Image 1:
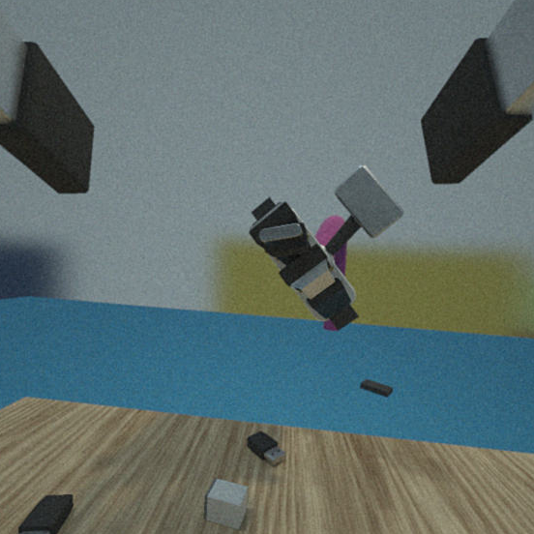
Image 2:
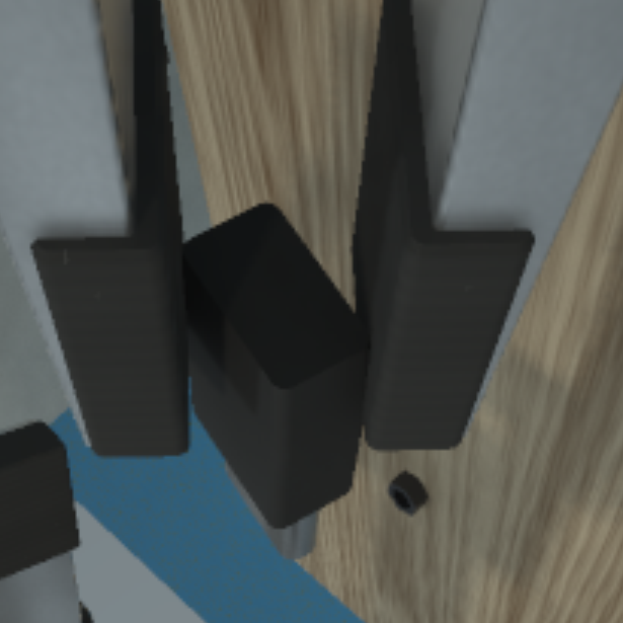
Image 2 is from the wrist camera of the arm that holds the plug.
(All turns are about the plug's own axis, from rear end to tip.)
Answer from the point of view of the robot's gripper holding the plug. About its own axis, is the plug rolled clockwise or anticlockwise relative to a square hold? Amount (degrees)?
29° anticlockwise

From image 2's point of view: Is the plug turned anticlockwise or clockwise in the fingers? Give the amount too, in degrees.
29° anticlockwise
